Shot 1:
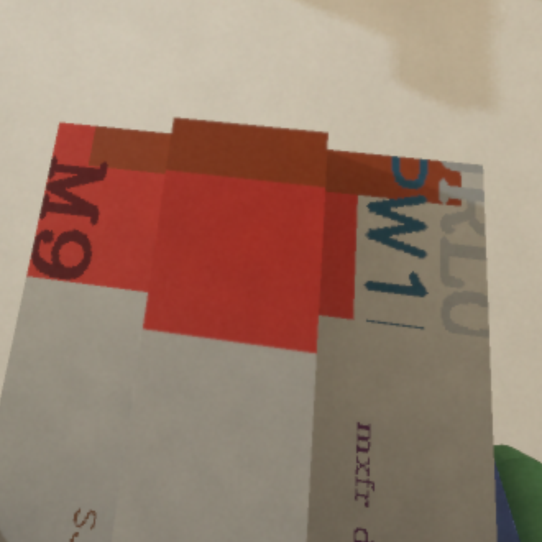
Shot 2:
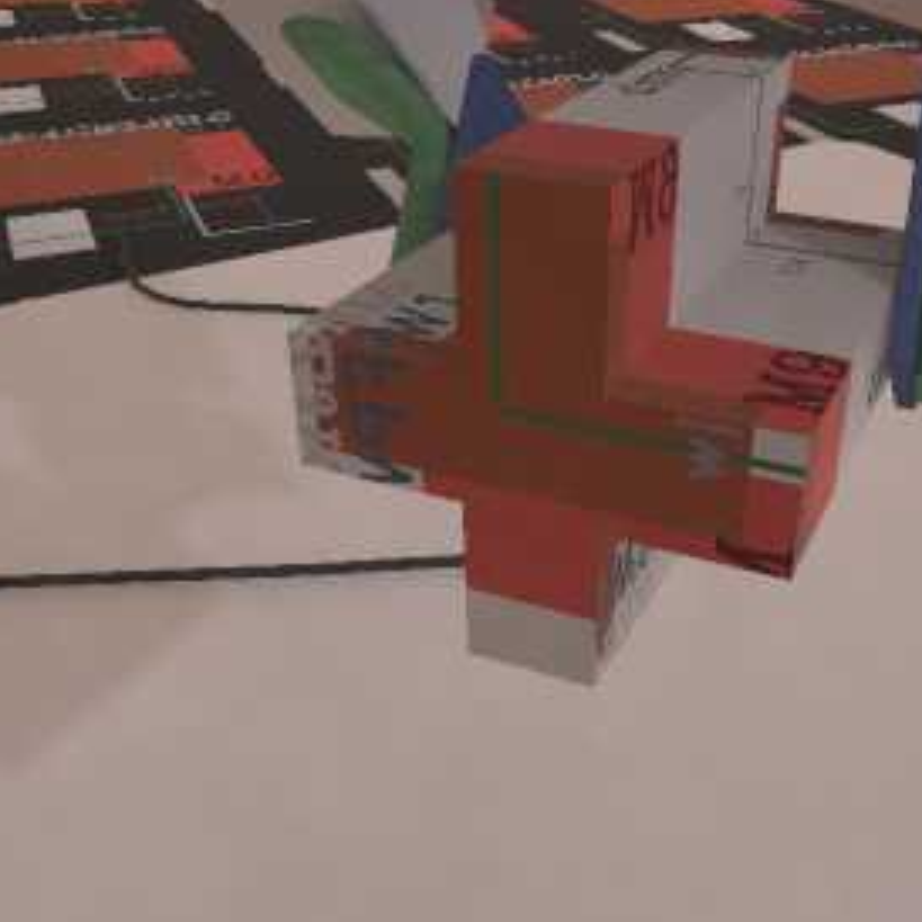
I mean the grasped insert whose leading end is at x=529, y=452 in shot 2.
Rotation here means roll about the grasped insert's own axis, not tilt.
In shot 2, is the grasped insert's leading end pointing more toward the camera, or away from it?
Toward
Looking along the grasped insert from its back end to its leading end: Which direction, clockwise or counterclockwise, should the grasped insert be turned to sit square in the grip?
Clockwise
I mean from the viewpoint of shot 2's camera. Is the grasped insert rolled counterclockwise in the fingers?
No
